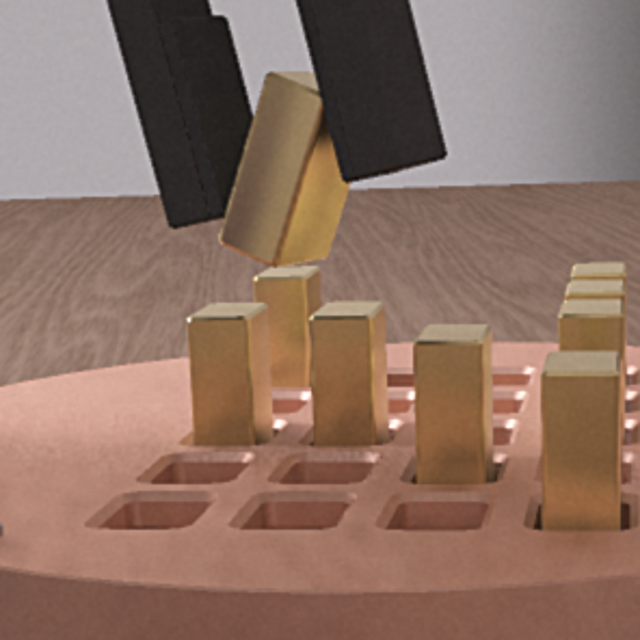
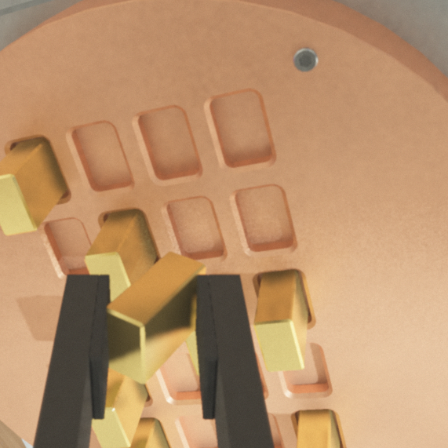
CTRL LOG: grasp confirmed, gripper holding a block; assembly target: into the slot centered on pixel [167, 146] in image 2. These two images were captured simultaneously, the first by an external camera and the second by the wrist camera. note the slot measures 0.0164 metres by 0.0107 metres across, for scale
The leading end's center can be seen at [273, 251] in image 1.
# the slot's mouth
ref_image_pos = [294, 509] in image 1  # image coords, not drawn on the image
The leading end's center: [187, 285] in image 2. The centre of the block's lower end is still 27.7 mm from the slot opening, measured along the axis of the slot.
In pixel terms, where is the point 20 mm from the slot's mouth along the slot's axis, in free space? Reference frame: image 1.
[286, 337]
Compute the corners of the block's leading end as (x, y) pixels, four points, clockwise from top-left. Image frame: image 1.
[219, 244], [272, 236], [324, 259], [273, 268]
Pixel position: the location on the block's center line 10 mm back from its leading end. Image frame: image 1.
[296, 173]
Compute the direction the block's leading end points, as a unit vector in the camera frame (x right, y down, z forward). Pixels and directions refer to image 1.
[-0.31, 0.88, 0.35]
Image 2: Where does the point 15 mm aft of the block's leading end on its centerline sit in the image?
[143, 328]
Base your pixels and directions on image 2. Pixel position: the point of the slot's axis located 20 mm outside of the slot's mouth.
[145, 187]
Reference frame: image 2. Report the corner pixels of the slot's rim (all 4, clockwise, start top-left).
[134, 117], [180, 107], [200, 175], [156, 183]
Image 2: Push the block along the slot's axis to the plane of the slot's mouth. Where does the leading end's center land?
[210, 216]
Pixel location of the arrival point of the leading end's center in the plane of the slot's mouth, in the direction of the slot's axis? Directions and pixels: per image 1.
[283, 473]
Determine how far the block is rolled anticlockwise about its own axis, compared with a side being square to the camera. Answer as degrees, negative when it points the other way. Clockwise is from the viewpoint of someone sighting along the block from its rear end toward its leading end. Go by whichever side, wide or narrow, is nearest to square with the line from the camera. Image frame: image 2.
34
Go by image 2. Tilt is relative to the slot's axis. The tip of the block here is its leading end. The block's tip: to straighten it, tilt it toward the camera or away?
Away, by 9°.
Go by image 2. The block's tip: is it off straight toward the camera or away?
Toward, by 9°.
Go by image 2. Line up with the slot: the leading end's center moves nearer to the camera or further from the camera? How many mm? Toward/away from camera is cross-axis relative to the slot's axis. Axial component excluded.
nearer, 12.3 mm
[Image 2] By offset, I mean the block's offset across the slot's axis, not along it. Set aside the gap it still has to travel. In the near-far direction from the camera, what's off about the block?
It's too far from the camera.
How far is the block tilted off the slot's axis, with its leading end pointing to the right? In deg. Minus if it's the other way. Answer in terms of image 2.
19
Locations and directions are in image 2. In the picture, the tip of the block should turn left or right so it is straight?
left
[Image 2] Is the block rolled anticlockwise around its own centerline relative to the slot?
no
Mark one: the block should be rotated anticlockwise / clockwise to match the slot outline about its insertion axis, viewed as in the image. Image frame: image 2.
anticlockwise
